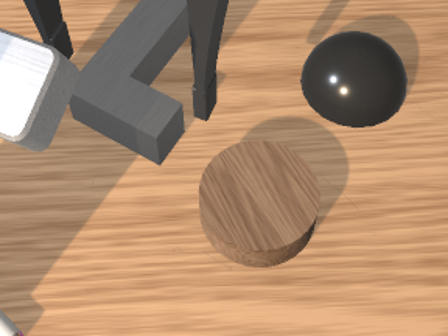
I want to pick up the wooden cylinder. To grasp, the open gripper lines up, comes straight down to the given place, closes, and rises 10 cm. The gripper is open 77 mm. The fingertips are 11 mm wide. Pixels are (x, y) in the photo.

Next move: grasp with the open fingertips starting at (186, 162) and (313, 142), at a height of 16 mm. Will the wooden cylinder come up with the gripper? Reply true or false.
false
